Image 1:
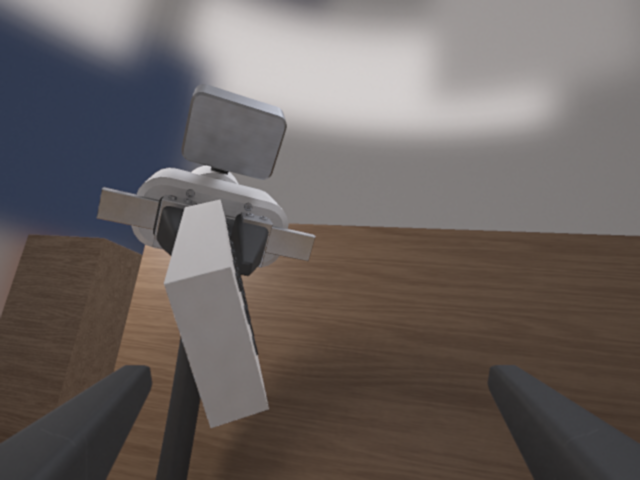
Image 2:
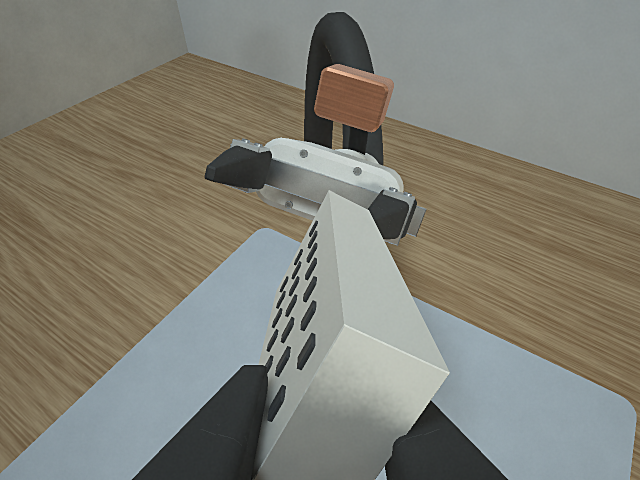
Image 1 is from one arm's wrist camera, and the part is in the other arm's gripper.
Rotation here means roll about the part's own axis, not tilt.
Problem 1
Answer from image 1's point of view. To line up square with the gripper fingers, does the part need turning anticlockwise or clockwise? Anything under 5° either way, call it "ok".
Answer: Clockwise
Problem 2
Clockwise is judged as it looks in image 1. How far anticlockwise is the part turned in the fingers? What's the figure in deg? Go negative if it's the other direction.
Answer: 27.0
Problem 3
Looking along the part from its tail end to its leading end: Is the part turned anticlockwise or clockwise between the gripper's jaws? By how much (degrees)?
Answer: Clockwise, 27.0°
